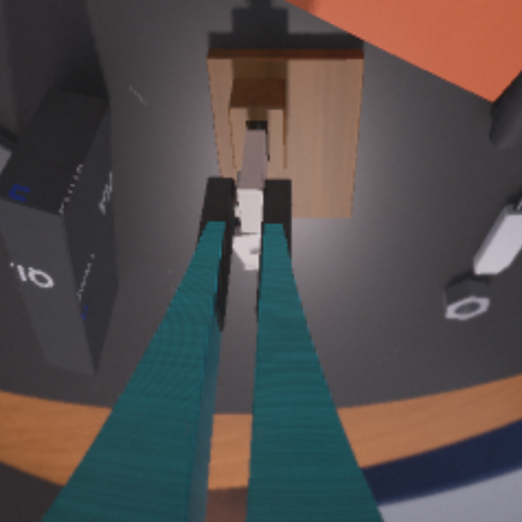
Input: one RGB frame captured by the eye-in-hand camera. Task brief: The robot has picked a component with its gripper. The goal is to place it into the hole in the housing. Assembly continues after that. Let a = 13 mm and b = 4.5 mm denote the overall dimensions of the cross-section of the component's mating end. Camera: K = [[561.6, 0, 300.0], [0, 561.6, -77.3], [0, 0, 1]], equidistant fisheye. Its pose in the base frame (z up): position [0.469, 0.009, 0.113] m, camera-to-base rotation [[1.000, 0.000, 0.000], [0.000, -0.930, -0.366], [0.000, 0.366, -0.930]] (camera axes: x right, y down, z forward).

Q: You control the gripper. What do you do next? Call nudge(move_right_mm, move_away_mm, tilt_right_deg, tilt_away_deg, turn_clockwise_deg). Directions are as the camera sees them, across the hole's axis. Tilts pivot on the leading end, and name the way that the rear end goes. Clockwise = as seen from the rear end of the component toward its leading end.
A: nudge(0.0, 0.0, 0, 0, 0)
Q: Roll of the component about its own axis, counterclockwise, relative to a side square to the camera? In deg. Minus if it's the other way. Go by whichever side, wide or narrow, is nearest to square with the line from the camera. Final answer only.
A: 6
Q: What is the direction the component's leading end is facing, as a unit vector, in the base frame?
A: [0.00, 0.00, -1.00]
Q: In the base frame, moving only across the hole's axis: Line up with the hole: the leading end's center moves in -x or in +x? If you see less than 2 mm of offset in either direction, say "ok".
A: ok
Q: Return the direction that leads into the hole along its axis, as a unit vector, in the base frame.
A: [0.00, 0.00, -1.00]
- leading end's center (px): [257, 149]
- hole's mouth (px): [257, 141]
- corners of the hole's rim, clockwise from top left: [245, 120], [267, 120], [269, 161], [248, 160]
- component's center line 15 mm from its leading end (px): [253, 197]
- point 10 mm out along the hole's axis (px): [255, 171]
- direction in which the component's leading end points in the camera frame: [0.00, -0.37, 0.93]
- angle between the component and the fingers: 0 degrees
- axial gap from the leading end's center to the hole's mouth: 3.0 mm
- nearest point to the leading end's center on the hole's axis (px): [257, 149]
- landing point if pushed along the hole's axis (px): [257, 141]
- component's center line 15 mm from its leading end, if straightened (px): [253, 197]
